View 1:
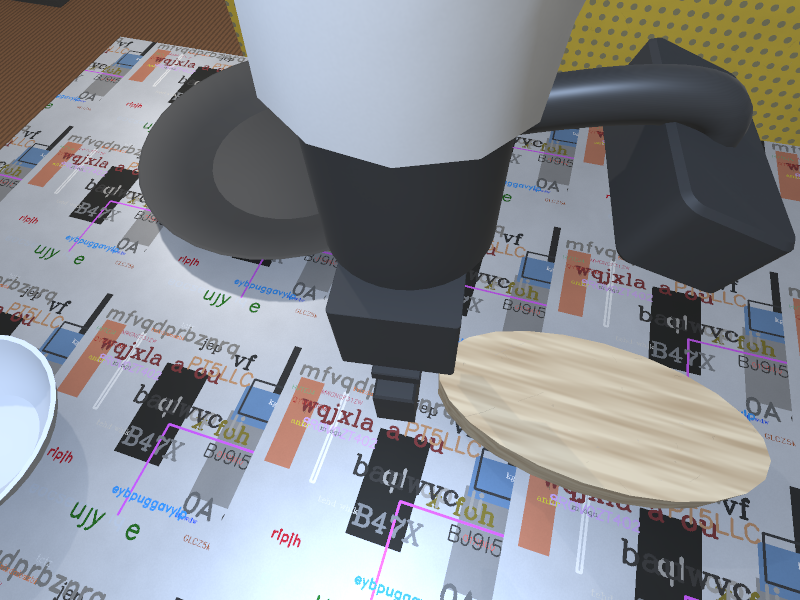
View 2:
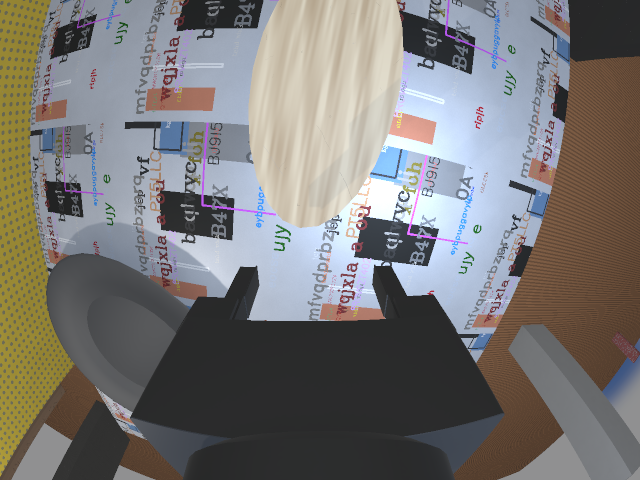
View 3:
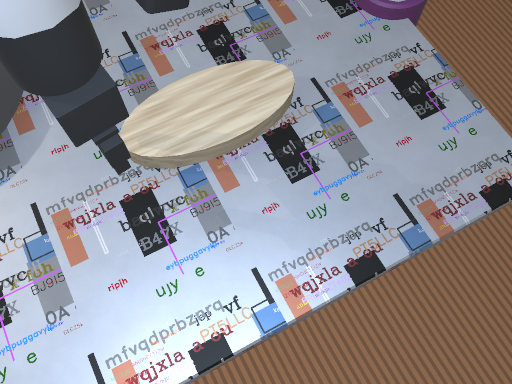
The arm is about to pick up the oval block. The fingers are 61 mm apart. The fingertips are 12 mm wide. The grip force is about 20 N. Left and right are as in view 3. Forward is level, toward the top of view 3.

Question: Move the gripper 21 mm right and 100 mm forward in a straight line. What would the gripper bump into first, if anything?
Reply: Nothing
